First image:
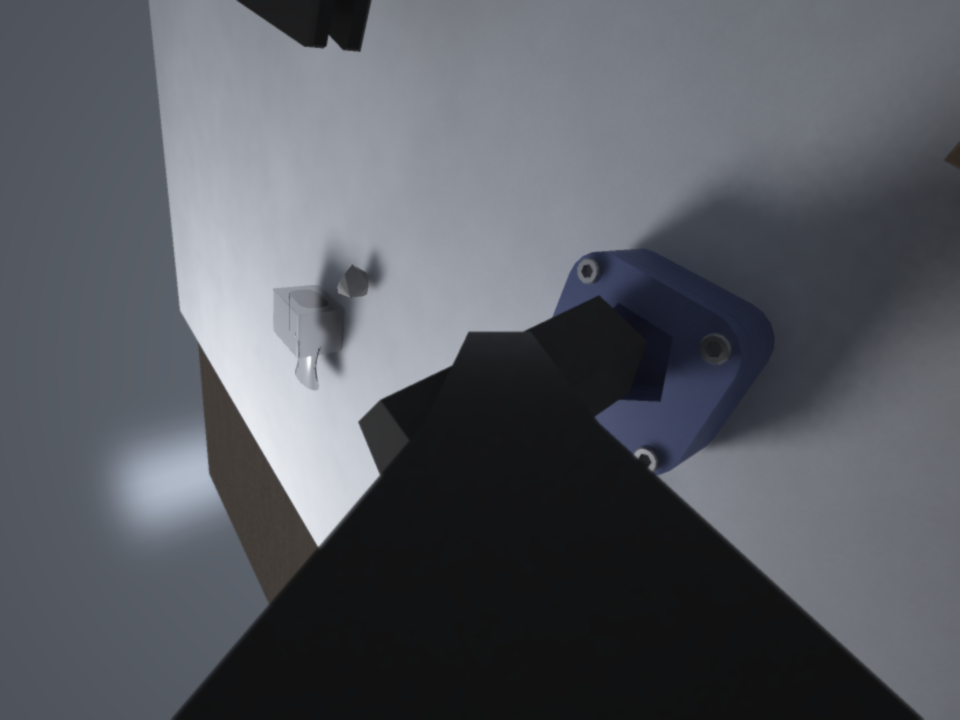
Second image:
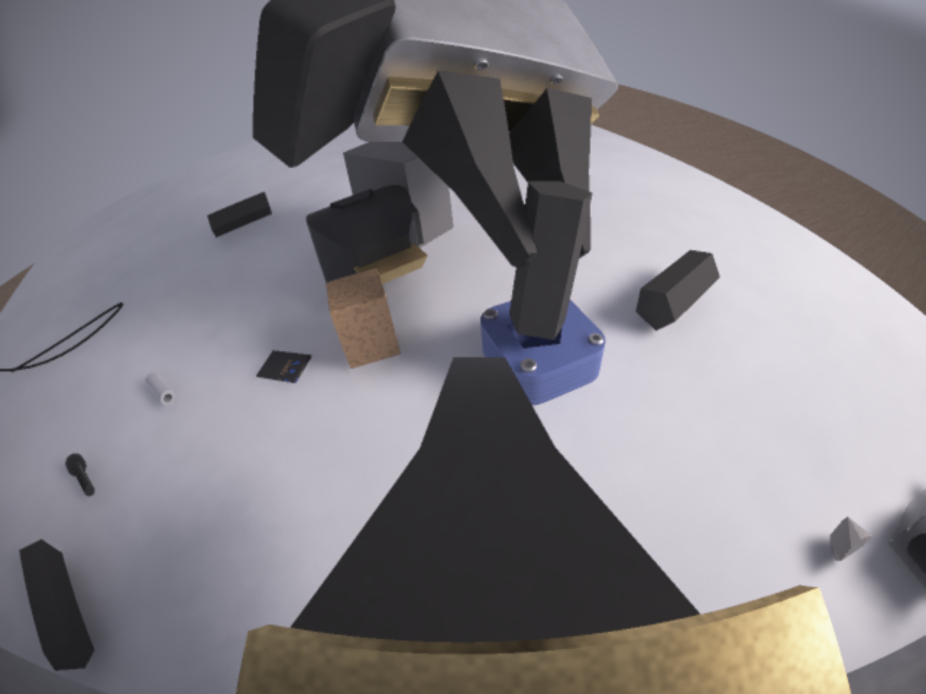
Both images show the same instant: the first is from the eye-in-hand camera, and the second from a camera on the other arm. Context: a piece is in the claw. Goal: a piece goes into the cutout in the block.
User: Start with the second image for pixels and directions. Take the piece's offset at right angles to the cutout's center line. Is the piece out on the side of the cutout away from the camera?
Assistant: No
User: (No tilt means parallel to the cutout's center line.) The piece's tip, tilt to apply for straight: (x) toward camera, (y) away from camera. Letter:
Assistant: y
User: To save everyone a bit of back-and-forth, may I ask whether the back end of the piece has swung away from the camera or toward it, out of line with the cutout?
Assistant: Away
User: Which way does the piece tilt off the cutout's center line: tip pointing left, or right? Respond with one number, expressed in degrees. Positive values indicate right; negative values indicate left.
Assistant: -8
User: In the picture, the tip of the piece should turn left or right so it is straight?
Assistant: right
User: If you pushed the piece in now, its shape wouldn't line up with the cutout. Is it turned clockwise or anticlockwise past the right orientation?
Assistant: It's turned clockwise past it.
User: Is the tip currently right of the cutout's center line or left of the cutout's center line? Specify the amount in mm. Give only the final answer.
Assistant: left, 0.2 mm
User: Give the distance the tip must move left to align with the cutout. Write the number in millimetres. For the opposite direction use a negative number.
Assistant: -0.2
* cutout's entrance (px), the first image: [625, 357]
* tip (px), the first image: [601, 346]
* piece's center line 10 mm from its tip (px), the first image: [571, 363]
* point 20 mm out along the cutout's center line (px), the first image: [569, 375]
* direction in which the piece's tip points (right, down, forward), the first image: [0.75, -0.37, 0.55]
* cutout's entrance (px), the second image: [536, 329]
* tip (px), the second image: [536, 323]
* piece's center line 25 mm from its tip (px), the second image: [547, 264]
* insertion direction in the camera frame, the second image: [0.09, 0.72, 0.69]
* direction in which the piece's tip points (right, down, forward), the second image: [-0.07, 0.80, 0.60]
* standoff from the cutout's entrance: 6.5 mm
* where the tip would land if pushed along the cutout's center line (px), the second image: [536, 335]
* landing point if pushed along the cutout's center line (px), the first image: [618, 341]
